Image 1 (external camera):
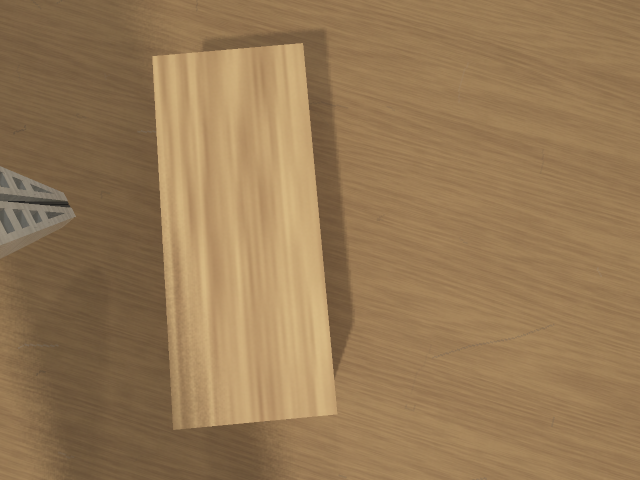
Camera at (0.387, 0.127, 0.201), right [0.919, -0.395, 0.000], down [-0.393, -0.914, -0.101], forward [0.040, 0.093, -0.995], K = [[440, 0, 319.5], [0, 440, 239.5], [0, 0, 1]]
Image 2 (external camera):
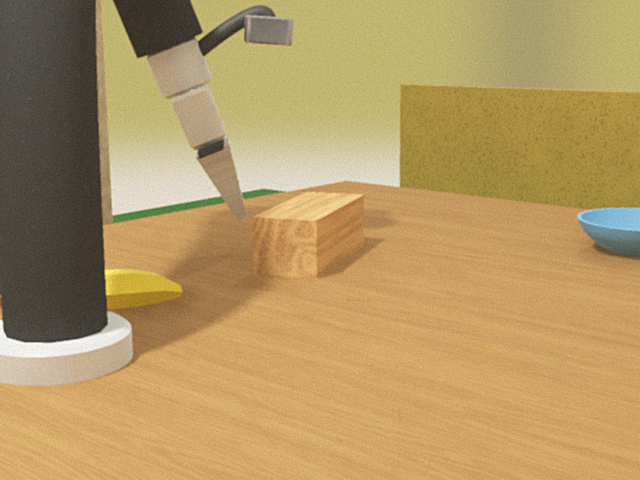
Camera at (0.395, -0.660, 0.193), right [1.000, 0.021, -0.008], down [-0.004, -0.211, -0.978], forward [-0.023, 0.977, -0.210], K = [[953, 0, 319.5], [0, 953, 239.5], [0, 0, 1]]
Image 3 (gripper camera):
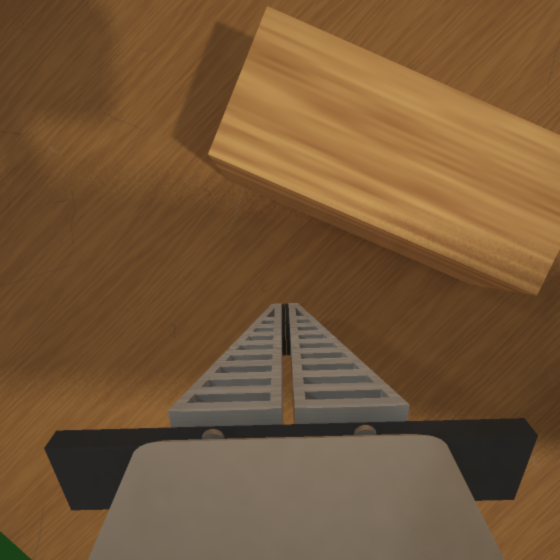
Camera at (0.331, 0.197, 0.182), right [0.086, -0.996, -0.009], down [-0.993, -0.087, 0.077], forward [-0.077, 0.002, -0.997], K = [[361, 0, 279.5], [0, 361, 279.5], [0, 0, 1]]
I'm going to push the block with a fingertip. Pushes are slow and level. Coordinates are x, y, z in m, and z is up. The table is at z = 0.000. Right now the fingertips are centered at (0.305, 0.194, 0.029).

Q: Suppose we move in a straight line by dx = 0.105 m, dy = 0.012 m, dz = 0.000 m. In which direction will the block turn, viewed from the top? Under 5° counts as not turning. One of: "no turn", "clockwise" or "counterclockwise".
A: clockwise

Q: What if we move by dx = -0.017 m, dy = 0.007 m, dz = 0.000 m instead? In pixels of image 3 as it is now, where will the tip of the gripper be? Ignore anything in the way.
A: (266, 349)

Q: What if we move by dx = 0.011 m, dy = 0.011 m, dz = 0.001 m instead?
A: (262, 284)
